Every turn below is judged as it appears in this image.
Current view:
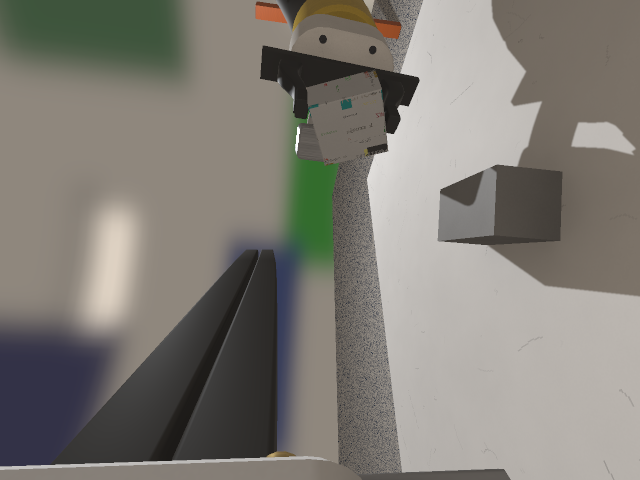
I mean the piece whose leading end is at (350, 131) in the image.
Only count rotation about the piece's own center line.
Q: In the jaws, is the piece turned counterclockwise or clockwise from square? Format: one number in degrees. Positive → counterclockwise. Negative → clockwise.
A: 26

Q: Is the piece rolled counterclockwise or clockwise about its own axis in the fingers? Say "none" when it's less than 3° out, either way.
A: Counterclockwise
